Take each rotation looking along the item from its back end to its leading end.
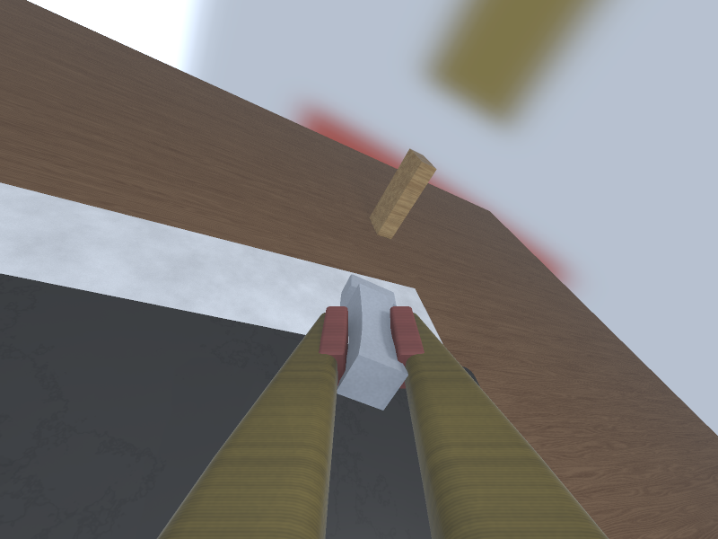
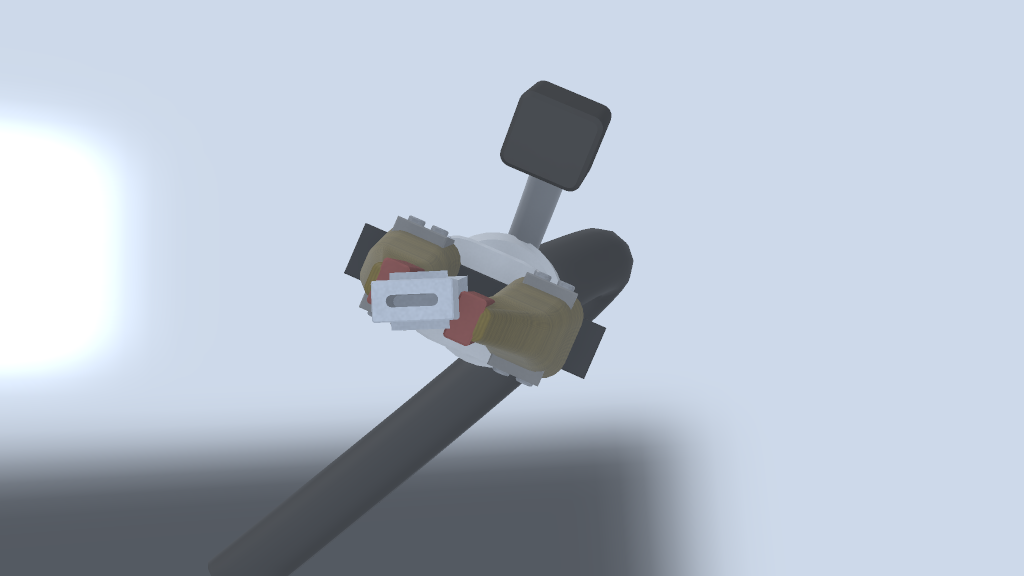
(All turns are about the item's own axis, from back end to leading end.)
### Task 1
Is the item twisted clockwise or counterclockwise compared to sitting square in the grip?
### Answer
clockwise
